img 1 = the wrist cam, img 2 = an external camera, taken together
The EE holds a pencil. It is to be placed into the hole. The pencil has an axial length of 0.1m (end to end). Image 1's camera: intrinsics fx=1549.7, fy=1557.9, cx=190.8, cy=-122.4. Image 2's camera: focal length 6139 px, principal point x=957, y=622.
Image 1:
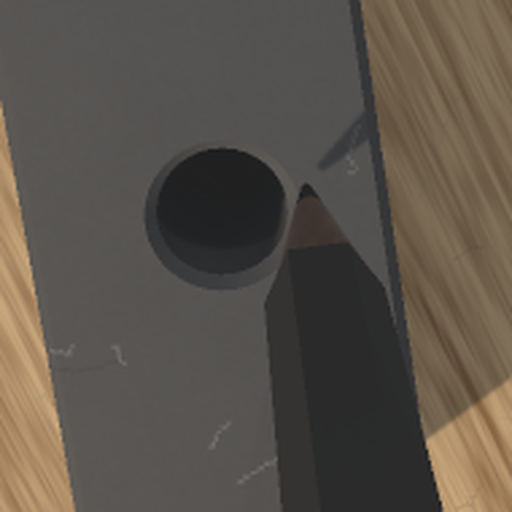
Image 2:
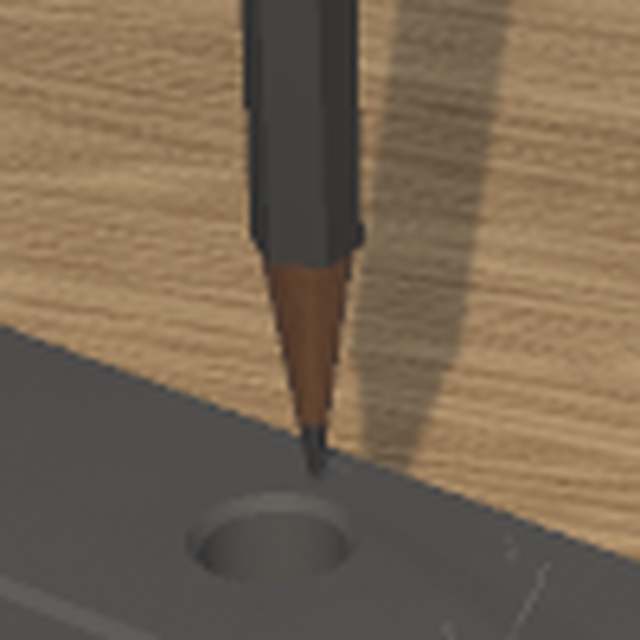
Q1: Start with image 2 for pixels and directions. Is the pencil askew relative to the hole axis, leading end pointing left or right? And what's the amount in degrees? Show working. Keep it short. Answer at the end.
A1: Leading end at x=314, y=473
30 mm back along its center line: x=305, y=188
If it were straight, that would be at x=300, y=184
The difference has a component of 4.0 px right
At about 11.22 px/mm, that's 4.0 / 11.22 = 0.4 mm
Its back end leans asin(0.4 / 30) = 1° that way, so its leading end points left
Answer: left, 1°
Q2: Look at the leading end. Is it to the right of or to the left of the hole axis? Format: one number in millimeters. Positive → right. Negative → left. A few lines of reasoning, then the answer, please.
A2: Leading end at x=314, y=473, hole at x=273, y=537
Gap along the axis ≈ 1.8 mm
Pushed straight in, it lands at x=315, y=490
Its miss has a component of 44.6 px right
Scale that way ≈ 10.95 px/mm
Offset = 44.6 / 10.95 = 4.1 mm
Answer: 4.1
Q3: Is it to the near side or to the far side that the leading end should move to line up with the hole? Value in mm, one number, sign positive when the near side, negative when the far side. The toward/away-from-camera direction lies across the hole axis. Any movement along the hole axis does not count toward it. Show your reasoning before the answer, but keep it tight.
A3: Image 2: leading end at x=314, y=473, hole at x=273, y=537
Image 1: leading end at x=306, y=188, hole at x=222, y=215
Let g be the gap along the axis, d the offset away from image 2's camera, and s the offset to the right in image 2
s ≈ 4.1 mm
In image 2 it looks 5.7 mm out along the axis: 0.86 g + 0.51 d = 5.7
In image 1 it looks -2.3 mm out along the axis: 0.36 g - 0.68 d + 0.64 s = -2.3
Solving: g = 1.8 mm, d = 8.2 mm
Answer: 8.2
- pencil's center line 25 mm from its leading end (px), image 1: x=325, y=298
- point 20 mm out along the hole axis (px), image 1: x=226, y=297
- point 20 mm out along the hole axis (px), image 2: x=263, y=346
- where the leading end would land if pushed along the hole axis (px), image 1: x=304, y=182
